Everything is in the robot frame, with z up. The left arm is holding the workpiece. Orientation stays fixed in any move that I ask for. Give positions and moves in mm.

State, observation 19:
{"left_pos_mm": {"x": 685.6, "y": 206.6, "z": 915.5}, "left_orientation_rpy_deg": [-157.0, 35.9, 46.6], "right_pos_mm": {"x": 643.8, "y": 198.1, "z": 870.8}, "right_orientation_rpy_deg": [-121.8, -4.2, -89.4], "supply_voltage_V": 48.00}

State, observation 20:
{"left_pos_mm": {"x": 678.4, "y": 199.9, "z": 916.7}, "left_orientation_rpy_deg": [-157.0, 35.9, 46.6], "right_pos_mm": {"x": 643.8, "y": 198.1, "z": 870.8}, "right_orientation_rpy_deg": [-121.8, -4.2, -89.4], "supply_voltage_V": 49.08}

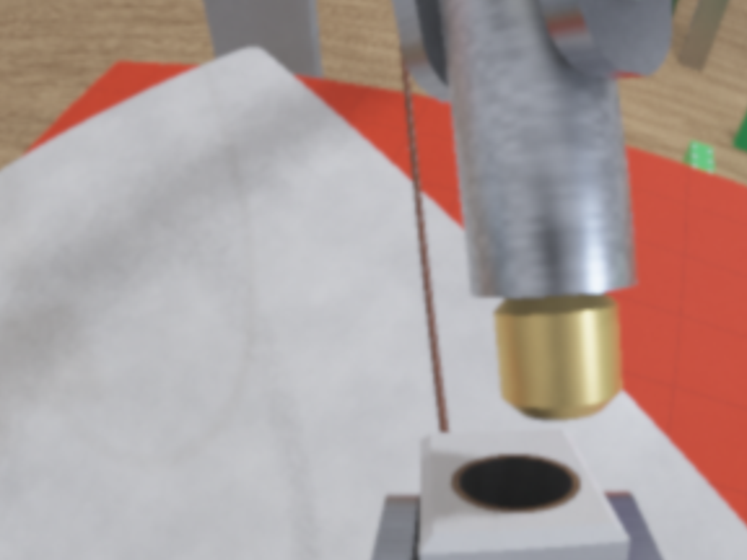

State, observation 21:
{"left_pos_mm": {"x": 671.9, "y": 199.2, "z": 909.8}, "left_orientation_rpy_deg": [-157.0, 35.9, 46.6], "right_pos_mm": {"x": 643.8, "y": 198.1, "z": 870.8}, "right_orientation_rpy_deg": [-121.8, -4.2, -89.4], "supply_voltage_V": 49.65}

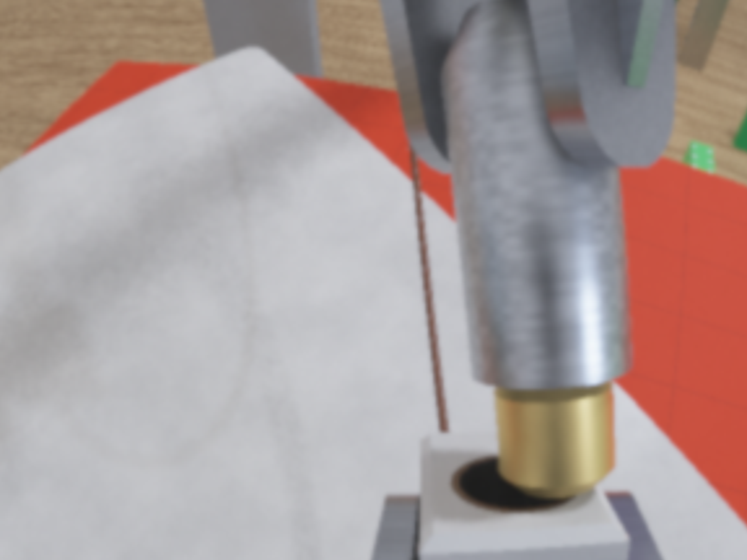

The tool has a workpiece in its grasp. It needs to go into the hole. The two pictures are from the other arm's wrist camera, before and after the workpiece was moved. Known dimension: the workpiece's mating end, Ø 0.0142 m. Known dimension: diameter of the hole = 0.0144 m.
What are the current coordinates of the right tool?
{"x": 643.8, "y": 198.1, "z": 870.8}
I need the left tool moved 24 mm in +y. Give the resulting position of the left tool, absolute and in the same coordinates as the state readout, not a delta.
{"x": 671.9, "y": 223.2, "z": 909.8}
